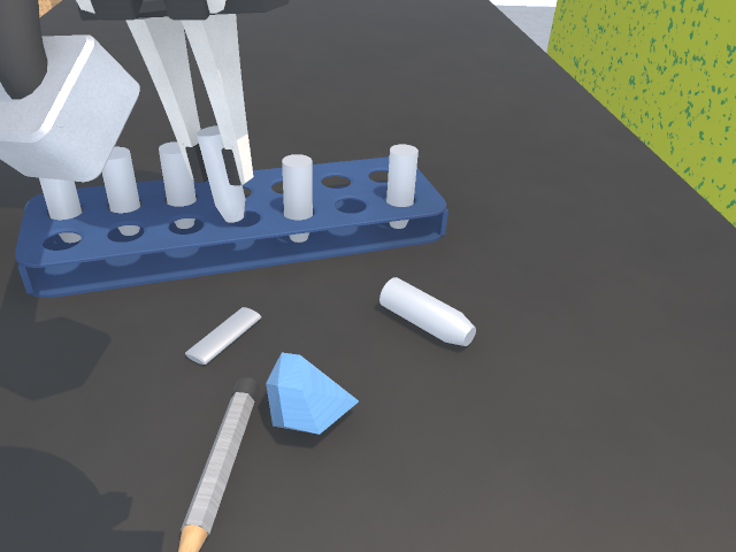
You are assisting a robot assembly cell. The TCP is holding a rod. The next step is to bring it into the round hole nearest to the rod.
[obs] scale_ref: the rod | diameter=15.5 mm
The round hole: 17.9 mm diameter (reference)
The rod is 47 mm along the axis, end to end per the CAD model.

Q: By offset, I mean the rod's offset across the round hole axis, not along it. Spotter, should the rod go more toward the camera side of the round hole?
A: No
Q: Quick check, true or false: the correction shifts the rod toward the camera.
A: False
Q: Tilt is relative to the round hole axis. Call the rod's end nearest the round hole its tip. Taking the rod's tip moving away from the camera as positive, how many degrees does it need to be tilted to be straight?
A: 6°
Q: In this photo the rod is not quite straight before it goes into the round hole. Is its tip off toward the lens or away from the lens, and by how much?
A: Toward the lens, 6°
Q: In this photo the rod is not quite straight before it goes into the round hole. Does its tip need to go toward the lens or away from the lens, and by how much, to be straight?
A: Away from the lens, 6°
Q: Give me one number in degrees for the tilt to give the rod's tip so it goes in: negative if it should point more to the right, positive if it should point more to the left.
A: +8°
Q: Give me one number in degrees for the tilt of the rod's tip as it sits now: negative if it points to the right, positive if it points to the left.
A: -8°
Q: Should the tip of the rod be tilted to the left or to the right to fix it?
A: The tip should be tilted to the left.
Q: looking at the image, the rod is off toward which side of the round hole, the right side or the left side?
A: the left side
